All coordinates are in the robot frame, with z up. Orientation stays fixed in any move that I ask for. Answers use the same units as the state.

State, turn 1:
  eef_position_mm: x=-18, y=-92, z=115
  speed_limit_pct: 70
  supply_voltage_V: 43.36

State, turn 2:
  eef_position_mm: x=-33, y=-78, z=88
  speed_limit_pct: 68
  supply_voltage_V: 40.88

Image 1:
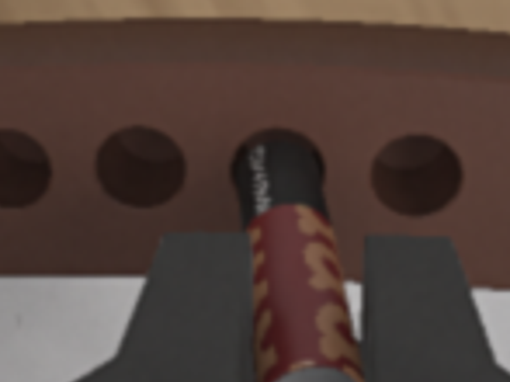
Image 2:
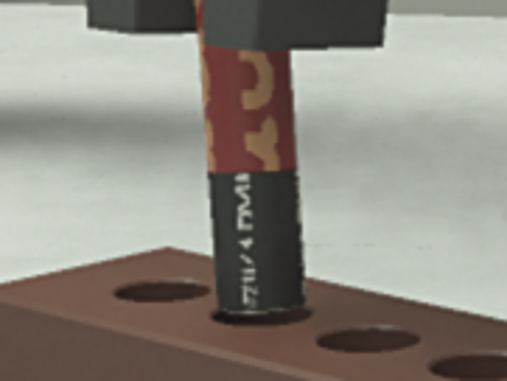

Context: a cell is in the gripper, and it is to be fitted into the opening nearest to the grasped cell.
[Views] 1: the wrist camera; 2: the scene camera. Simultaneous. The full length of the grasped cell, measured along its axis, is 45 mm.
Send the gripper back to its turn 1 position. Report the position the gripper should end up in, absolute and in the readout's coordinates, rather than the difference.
x=-18, y=-92, z=115
